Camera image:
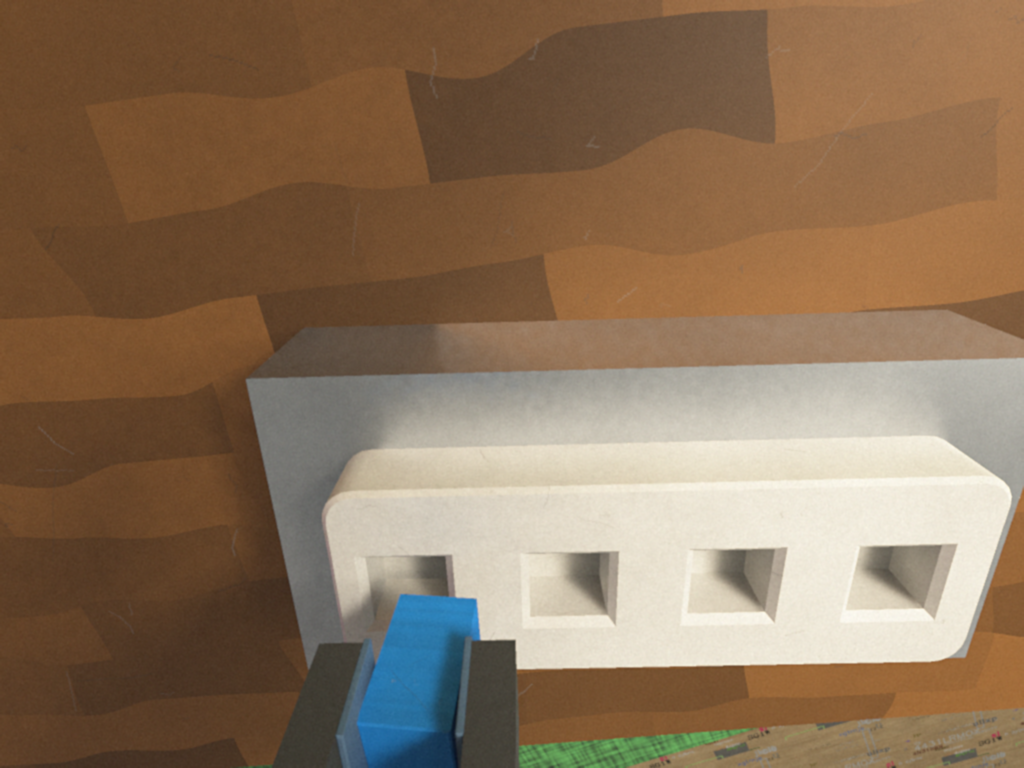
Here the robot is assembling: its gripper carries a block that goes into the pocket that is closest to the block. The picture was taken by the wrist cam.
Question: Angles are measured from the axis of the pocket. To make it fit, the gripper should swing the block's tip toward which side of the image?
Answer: Left
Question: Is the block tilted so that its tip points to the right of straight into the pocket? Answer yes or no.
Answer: yes
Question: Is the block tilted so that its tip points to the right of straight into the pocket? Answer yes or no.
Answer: yes
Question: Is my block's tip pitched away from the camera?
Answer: No.
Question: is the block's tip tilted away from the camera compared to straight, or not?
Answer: no
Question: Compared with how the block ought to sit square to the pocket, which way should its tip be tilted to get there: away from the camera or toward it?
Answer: Away from the camera
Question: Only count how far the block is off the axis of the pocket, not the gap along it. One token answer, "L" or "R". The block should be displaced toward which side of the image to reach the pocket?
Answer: L
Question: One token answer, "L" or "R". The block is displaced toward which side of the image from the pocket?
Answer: R
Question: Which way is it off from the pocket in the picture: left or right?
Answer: Right
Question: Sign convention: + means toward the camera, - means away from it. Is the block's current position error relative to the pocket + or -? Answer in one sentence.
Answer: The error is +.
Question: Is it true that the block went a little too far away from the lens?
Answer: No
